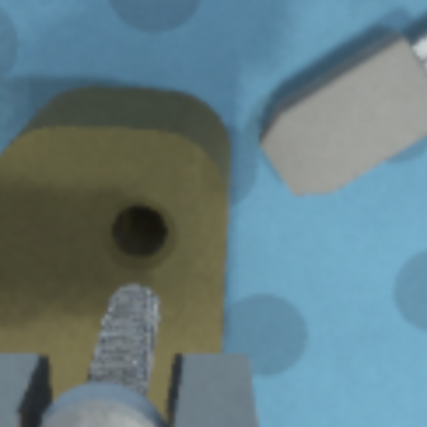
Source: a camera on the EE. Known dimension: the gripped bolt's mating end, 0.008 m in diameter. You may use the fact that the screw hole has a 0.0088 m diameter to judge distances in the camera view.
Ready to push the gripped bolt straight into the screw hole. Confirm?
Not yet. Swing the gripped bolt's back end 2.1° away from the camera, pivoting on its tip. Shift the gripped bolt 2.5 mm left and 8.3 mm toward the camera. Then slide it straight in.
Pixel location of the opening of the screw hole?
[138, 234]
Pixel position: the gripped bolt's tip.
[134, 309]
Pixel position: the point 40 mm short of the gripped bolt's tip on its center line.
[109, 417]
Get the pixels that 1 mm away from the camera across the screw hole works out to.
6.1
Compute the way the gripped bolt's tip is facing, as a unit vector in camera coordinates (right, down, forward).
[-0.02, -0.40, 0.92]
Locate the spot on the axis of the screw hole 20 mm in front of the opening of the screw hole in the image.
[125, 276]
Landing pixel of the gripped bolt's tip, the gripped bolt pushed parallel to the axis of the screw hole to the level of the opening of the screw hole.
[140, 286]
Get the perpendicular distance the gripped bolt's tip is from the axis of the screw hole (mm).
8.6 mm
